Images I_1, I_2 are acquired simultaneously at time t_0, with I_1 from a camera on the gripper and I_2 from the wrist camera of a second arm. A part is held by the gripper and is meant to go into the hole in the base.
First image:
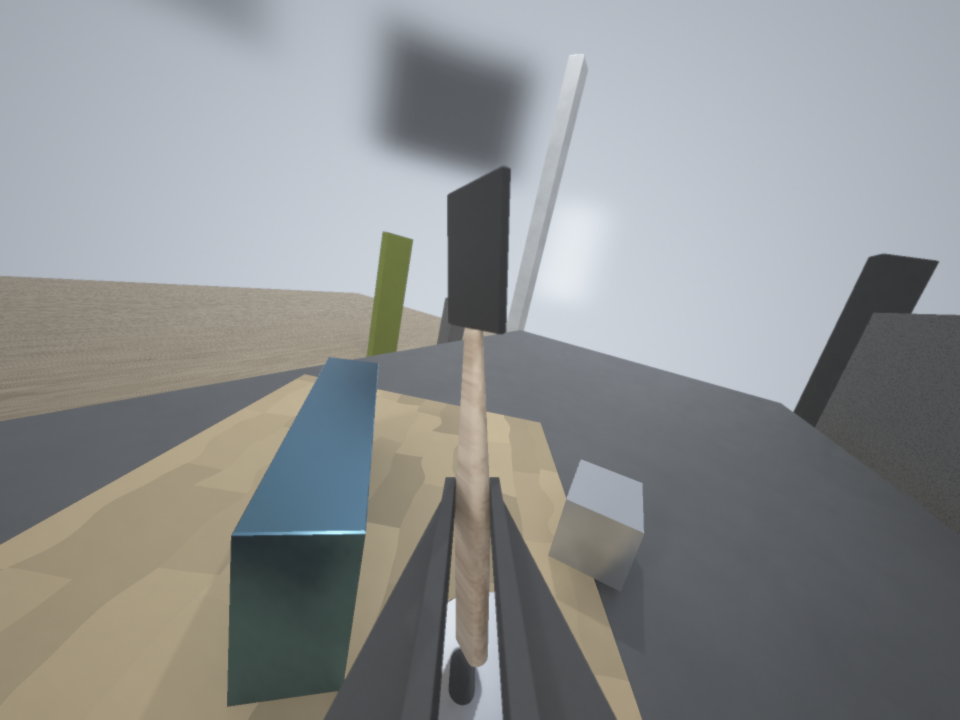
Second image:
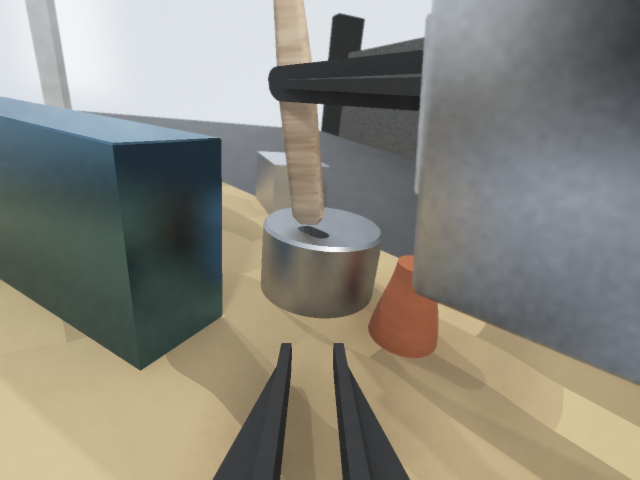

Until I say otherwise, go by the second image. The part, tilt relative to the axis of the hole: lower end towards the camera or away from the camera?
Away

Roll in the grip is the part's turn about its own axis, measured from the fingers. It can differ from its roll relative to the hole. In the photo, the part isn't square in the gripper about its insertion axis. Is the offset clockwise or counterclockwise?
Counterclockwise

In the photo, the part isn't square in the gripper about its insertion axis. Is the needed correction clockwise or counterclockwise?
Clockwise

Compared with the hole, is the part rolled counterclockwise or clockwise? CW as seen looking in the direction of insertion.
Counterclockwise

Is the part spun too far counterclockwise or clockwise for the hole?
Counterclockwise

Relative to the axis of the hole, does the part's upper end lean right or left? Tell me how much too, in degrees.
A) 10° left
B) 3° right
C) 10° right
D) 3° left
A

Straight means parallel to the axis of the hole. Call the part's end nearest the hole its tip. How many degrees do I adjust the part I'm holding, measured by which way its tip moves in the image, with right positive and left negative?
-10°

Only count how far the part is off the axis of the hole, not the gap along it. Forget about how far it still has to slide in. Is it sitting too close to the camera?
No

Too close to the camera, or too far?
Too far.
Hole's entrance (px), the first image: [462, 675]
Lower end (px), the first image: [471, 653]
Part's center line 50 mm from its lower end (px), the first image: [472, 535]
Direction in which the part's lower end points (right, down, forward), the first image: [-0.01, 0.98, 0.21]
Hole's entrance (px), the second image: [313, 231]
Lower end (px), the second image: [309, 222]
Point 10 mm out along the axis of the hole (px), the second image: [315, 212]
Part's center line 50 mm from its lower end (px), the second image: [299, 118]
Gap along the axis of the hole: 2.4 mm
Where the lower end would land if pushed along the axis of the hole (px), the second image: [308, 227]
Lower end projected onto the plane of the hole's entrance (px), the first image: [469, 658]
